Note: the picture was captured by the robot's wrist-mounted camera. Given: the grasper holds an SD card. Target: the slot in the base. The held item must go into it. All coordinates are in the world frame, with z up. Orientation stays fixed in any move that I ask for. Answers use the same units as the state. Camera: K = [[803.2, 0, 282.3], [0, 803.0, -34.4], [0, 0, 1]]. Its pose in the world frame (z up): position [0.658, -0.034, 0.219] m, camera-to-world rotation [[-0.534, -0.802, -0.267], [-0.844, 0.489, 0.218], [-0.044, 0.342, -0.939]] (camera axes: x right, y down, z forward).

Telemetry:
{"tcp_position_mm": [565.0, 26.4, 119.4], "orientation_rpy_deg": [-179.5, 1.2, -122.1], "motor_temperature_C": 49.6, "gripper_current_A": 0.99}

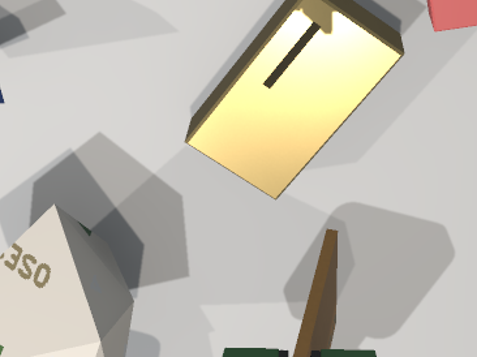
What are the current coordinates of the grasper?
[565.0, 26.4, 119.4]

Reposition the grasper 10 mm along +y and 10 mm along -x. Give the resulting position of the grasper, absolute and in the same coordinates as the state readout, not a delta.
[555.0, 36.4, 119.4]

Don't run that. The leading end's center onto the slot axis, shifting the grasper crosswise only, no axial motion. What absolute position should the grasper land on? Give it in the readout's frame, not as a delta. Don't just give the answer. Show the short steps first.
Now at [565.0, 26.4, 119.4]
Move by [11.0, 5.4, 0.0]
x: 565.0 + 11.0 = 576.0
y: 26.4 + 5.4 = 31.8
z: 119.4 + 0.0 = 119.4
Answer: [576.0, 31.8, 119.4]

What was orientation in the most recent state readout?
[-179.5, 1.2, -122.1]
